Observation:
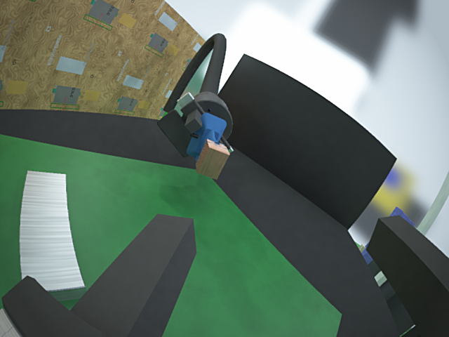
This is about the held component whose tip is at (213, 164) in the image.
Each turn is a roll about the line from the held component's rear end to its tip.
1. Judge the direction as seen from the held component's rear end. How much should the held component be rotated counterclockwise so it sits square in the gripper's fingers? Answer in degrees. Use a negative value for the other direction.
29
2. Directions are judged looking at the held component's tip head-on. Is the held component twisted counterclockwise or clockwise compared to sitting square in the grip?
counterclockwise
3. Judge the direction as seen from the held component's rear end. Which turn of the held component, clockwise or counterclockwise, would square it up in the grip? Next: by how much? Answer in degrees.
counterclockwise, 29°
